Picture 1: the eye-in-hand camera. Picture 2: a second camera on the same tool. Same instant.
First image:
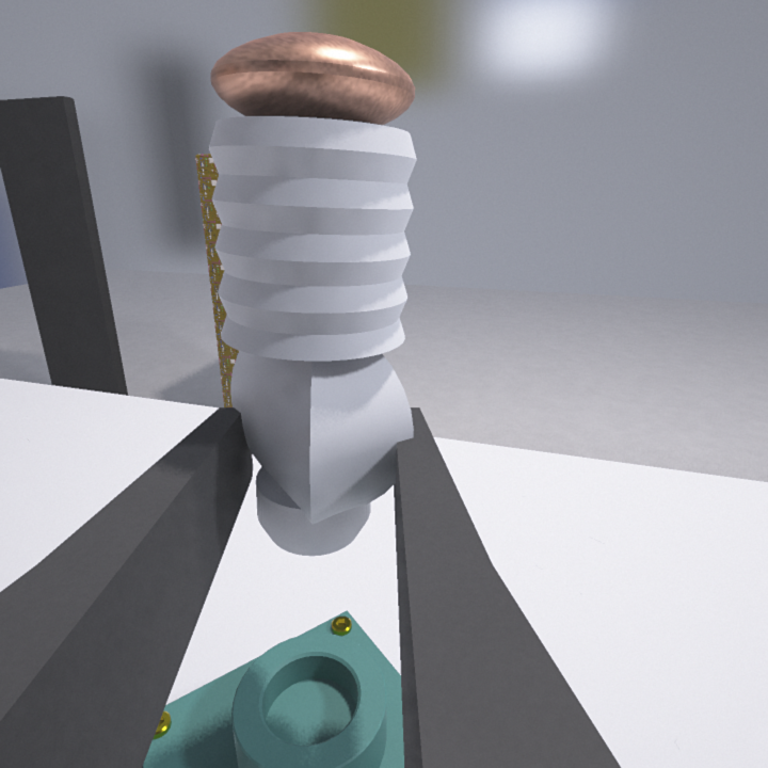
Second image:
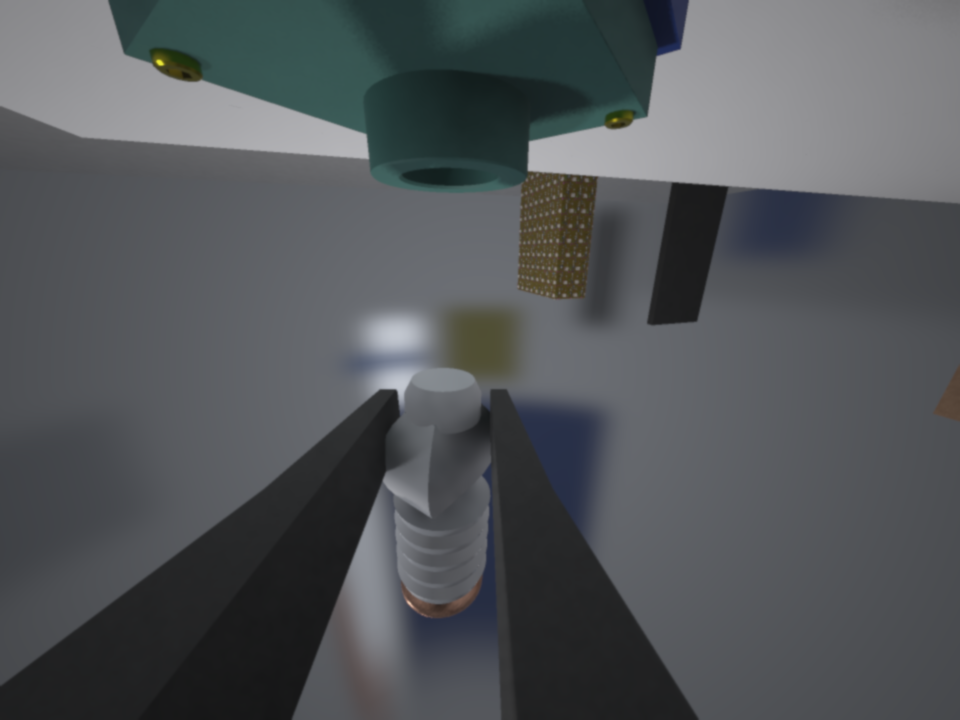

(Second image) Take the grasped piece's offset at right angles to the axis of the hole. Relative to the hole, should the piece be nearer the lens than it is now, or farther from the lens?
Farther
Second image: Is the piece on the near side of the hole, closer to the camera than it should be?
Yes
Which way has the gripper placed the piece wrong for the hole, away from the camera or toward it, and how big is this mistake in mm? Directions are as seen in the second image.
Toward the camera, 2 mm.
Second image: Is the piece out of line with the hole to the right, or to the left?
left
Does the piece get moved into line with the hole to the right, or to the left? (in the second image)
right
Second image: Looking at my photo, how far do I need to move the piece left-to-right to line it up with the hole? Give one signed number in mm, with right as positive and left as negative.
+4 mm
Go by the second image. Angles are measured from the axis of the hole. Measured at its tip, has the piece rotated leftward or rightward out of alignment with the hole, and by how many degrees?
Rightward, 3°
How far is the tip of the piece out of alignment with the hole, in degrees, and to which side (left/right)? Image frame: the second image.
3 degrees, right
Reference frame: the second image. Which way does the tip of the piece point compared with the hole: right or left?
Right
